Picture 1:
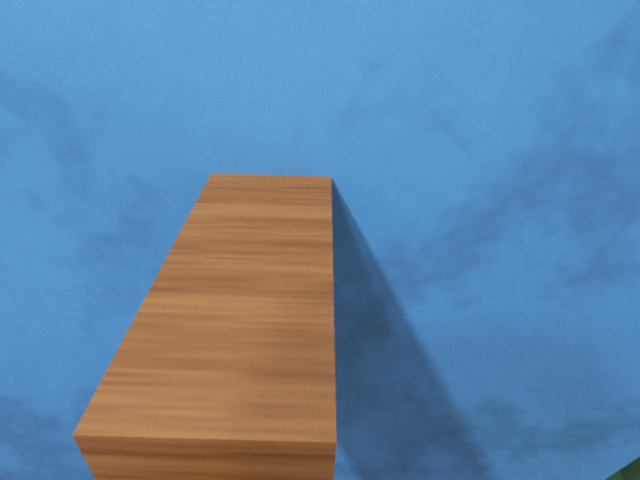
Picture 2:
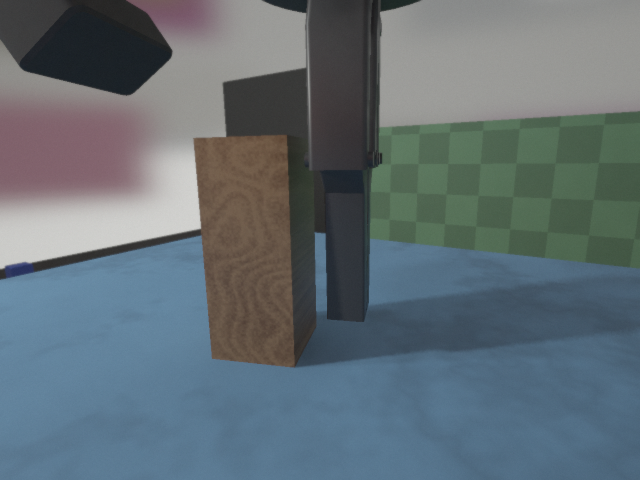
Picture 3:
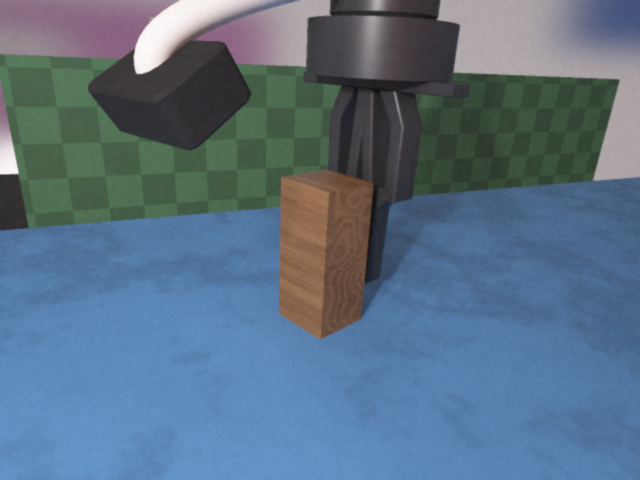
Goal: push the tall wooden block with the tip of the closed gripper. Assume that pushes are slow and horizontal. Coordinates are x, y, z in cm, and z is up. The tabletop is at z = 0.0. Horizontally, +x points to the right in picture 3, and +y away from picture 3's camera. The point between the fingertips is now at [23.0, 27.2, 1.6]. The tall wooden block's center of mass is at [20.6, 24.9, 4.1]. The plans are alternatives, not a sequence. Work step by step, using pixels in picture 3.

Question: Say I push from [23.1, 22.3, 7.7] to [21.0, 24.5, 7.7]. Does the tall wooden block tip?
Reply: Center of mass: [323, 252]
Path: [380, 205] to [334, 190]
The push is 7.7 cm up, and the edge of the base is 1.8 cm past the center of mass.
Tipping takes table friction over about 0.2, and most tables have more.
Answer: Yes

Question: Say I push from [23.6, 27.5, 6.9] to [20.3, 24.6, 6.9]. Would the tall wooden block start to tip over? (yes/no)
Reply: Center of mass: [323, 252]
Path: [376, 192] to [320, 204]
The push is 6.9 cm up, and the edge of the base is 1.7 cm past the center of mass.
Tipping takes table friction over about 0.2, and most tables have more.
Answer: yes
